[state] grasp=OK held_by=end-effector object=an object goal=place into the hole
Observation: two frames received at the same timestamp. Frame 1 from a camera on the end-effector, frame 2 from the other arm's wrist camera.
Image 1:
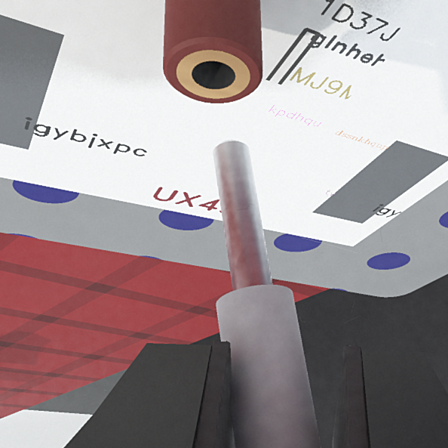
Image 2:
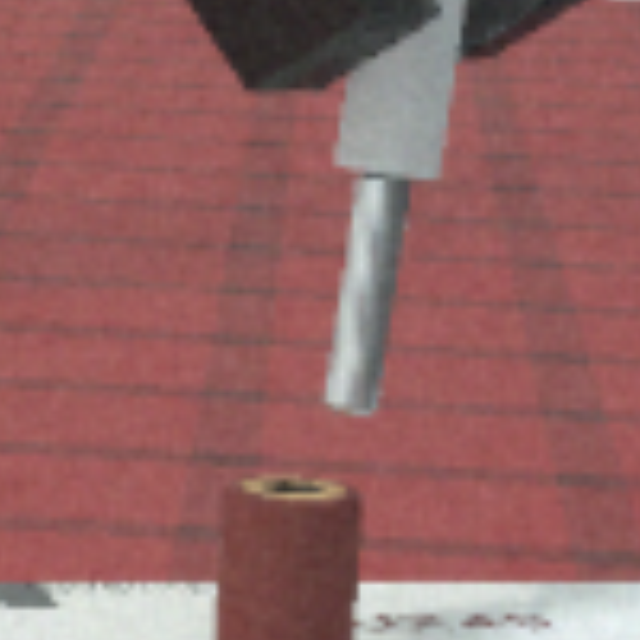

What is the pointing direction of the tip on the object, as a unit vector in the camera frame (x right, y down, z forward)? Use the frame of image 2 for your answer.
[-0.14, 0.98, 0.11]

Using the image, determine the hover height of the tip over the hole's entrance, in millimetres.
6.3

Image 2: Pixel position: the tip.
[349, 413]

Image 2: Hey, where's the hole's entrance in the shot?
[292, 488]

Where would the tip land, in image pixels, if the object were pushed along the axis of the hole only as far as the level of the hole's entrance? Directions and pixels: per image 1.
[229, 99]

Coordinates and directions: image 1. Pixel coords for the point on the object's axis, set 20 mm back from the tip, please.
[257, 318]

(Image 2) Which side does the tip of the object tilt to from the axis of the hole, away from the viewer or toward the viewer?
Toward

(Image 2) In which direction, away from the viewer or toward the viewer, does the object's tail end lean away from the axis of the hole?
Away

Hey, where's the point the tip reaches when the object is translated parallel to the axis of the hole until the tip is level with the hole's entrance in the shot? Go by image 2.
[344, 497]

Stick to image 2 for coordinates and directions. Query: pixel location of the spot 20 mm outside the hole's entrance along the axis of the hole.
[308, 222]

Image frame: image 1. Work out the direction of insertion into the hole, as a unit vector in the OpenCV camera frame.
[-0.08, -0.93, 0.37]

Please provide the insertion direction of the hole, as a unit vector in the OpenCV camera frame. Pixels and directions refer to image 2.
[-0.04, 0.98, 0.19]

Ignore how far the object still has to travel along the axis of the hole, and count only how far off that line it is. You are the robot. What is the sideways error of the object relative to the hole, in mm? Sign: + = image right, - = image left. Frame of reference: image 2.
+3.8 mm

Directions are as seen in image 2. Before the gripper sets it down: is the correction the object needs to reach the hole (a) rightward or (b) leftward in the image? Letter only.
b

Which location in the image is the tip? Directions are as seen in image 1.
[230, 146]

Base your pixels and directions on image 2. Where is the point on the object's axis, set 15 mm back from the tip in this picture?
[380, 212]

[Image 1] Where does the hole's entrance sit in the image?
[213, 75]

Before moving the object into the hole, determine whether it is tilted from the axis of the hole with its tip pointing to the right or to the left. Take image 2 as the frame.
Left

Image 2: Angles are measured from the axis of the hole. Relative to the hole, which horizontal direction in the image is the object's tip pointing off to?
Left

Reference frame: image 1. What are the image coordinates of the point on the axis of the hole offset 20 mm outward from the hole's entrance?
[214, 245]

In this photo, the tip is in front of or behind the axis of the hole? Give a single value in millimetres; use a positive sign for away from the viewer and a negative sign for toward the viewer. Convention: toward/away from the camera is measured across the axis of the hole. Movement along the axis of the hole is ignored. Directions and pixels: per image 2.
-2.1

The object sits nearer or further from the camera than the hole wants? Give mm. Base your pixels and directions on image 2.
Nearer, 2.1 mm.
